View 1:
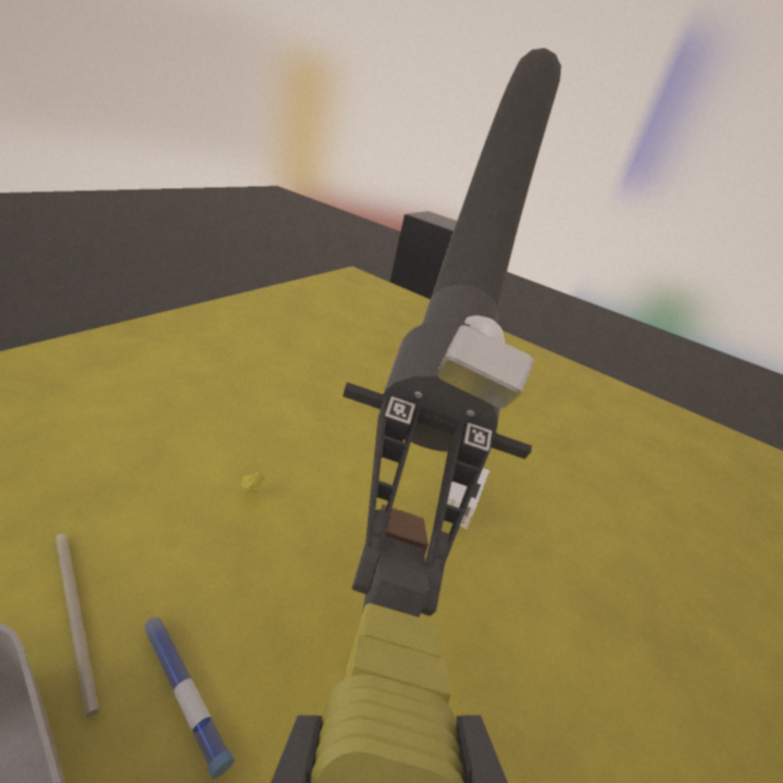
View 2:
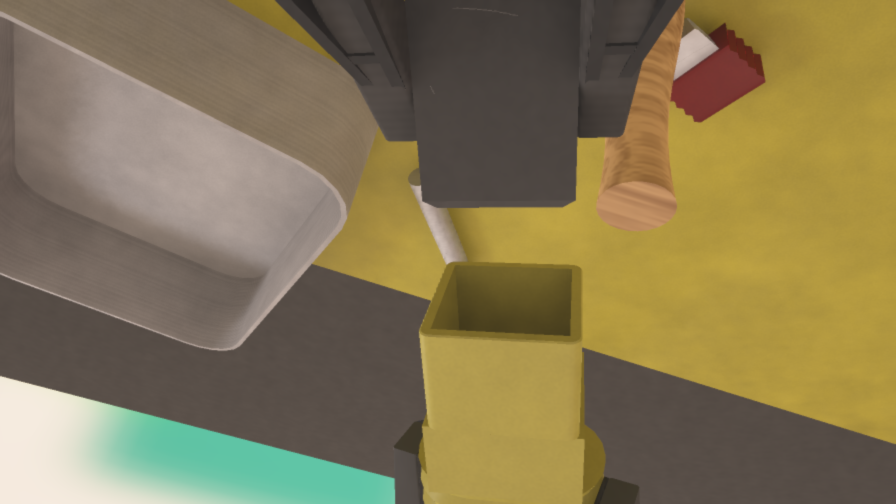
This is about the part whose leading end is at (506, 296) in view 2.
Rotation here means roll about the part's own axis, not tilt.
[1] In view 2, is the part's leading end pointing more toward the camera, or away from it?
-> toward
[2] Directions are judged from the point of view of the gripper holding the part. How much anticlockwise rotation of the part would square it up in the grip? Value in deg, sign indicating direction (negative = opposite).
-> 16
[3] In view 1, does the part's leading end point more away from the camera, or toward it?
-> away
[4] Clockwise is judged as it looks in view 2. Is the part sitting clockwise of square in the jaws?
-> no
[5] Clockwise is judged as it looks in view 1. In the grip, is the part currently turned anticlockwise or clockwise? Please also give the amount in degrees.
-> 16° clockwise
